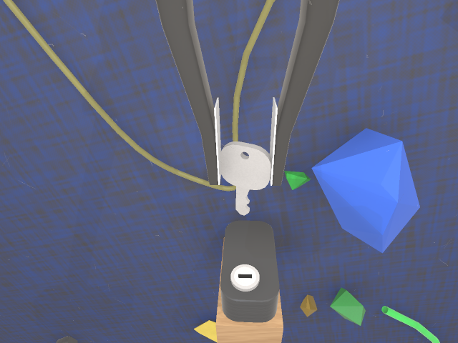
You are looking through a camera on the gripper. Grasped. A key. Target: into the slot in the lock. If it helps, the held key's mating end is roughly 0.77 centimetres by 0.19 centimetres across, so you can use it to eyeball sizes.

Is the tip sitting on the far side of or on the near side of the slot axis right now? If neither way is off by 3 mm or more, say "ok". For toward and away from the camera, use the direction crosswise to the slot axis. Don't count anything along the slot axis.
far side
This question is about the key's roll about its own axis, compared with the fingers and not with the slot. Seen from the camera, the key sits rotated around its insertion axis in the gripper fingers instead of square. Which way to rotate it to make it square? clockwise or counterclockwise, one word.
counterclockwise
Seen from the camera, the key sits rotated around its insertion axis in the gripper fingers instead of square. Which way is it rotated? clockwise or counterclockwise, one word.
clockwise
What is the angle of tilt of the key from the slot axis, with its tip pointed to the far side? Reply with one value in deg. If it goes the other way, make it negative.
7
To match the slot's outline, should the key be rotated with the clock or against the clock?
against
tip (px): [242, 213]
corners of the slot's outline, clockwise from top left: [238, 274], [251, 274], [252, 278], [238, 277]
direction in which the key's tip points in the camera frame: [0.00, 0.77, 0.64]
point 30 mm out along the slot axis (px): [245, 242]
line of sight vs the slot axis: 37°
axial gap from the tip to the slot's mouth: 48 mm
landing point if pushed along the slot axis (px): [242, 270]
